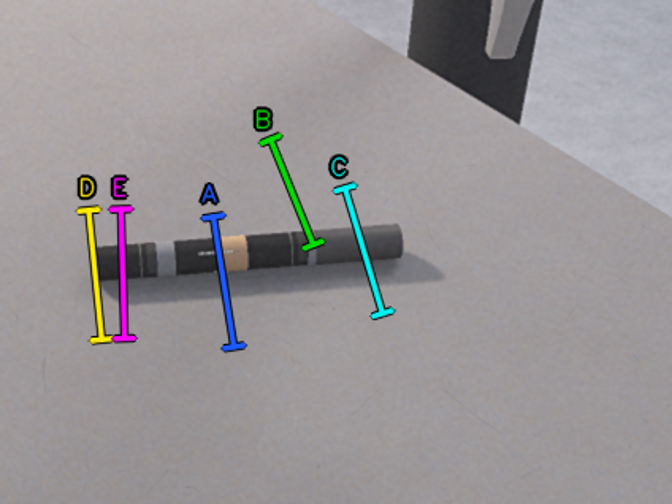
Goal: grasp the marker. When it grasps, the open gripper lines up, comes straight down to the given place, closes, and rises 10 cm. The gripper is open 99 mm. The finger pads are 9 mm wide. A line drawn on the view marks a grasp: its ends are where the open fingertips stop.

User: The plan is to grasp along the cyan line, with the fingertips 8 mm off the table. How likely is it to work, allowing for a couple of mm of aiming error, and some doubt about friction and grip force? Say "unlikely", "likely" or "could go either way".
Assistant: likely
